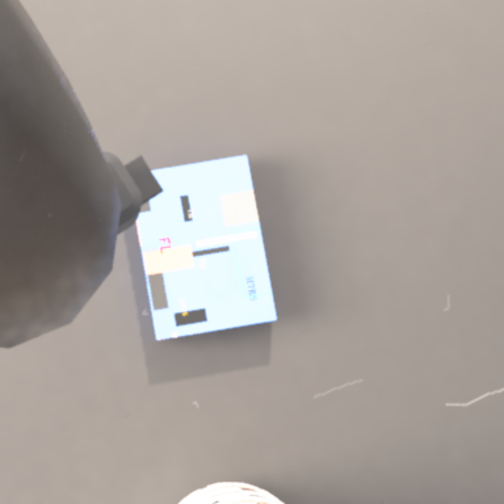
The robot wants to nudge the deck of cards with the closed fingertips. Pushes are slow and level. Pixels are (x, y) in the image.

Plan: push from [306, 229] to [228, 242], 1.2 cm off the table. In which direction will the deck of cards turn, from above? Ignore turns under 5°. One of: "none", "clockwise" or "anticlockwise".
none

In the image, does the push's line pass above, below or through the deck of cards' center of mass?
Through it

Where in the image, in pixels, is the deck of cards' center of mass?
[201, 248]
